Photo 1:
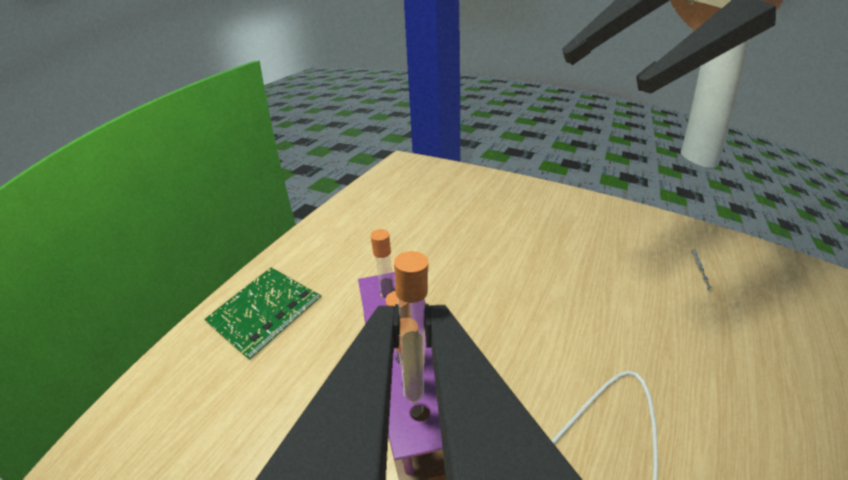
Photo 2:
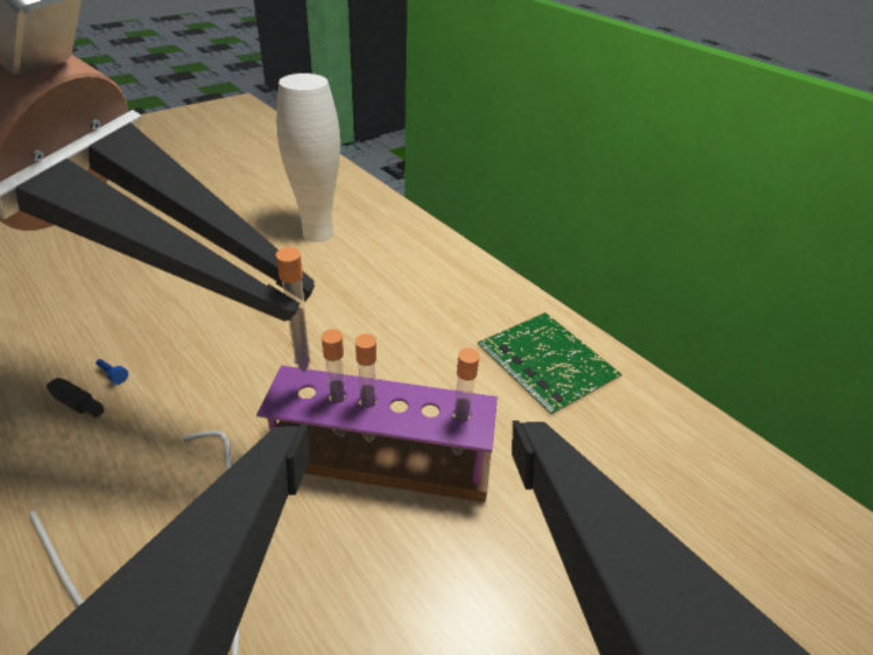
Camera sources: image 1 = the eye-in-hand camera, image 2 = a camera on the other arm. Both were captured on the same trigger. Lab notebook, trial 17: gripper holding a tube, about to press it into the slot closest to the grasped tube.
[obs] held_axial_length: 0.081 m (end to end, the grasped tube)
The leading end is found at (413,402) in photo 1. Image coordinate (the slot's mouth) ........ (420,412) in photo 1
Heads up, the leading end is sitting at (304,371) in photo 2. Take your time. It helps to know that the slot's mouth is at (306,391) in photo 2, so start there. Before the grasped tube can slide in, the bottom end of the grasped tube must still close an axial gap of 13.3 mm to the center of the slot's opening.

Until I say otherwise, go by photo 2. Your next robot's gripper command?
Swing the tube's top 4° away from the camera, pivoting on its leading end. Move the tube 2.9 mm towards the camera. Then push it straight in.
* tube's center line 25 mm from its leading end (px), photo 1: (413,370)
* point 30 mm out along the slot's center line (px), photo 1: (416,379)
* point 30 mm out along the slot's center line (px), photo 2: (301,352)
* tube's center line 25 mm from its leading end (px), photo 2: (299,339)
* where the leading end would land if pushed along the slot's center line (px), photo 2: (306,387)
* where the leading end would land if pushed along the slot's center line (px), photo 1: (415,415)

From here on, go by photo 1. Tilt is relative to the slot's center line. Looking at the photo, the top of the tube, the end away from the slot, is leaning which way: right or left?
right

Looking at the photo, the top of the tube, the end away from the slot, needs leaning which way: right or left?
left
